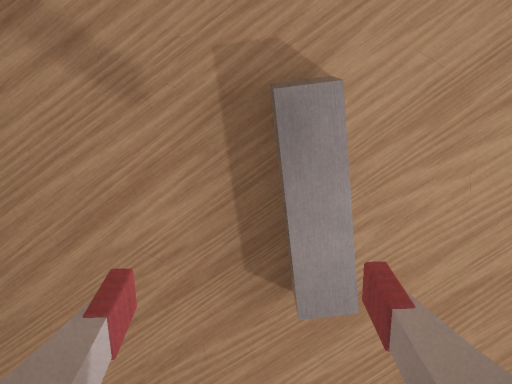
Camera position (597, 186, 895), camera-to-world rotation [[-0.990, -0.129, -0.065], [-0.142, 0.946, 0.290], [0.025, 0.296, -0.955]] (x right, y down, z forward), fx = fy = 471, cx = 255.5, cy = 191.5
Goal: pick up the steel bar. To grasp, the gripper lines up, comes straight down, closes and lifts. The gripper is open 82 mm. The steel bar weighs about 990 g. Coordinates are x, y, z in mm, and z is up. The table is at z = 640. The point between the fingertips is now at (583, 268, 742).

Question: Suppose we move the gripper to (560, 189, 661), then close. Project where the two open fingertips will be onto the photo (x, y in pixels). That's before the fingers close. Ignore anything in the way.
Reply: (234, 64) and (404, 61)

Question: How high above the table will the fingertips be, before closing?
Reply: 21 mm

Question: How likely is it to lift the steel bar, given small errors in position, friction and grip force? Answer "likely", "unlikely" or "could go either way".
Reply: unlikely

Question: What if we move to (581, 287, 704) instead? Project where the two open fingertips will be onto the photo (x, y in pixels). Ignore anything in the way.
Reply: (156, 285) and (339, 280)

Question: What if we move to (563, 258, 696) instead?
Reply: (204, 224) and (385, 219)
